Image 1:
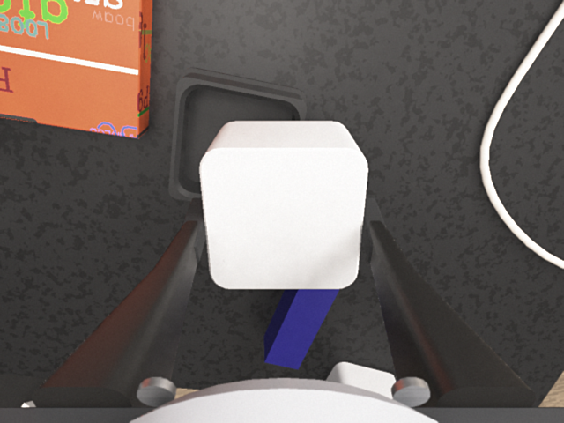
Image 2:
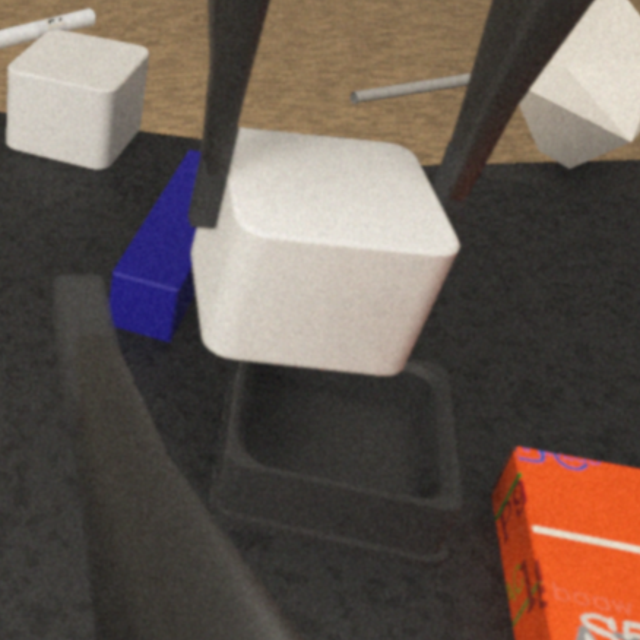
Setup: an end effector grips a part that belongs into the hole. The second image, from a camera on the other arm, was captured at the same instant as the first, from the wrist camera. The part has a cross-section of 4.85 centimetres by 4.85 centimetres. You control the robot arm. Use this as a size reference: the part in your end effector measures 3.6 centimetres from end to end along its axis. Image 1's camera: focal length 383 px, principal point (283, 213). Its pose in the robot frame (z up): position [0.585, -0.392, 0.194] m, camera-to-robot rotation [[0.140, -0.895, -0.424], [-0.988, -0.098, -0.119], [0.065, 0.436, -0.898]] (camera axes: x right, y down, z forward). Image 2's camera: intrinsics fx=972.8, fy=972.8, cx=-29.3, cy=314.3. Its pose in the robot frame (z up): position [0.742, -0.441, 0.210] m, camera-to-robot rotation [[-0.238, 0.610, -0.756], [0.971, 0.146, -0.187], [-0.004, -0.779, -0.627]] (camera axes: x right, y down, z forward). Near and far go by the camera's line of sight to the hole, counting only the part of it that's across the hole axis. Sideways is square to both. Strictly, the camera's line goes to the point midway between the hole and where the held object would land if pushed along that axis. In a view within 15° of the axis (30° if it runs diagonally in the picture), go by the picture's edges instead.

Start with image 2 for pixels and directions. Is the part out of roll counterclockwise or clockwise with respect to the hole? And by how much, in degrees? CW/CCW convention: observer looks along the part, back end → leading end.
11.4° counterclockwise
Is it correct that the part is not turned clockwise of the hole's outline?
Yes
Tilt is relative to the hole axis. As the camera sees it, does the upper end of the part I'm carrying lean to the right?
Yes
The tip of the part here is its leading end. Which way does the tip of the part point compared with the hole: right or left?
Left
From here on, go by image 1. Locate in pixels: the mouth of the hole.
(235, 151)
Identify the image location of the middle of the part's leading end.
(283, 183)
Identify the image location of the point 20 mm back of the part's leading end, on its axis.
(283, 204)
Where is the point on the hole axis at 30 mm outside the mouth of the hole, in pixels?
(231, 173)
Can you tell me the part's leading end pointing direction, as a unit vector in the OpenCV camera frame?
[0.00, -0.43, 0.90]
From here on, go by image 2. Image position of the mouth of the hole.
(343, 411)
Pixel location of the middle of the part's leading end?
(290, 305)
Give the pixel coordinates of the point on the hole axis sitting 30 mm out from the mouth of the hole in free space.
(371, 327)
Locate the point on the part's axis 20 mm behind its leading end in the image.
(312, 241)
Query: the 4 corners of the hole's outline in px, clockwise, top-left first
(257, 338), (434, 371), (446, 499), (243, 456)
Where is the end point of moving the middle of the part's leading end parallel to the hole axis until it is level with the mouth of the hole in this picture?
(266, 398)
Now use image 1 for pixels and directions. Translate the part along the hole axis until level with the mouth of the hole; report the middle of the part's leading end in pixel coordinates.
(279, 157)
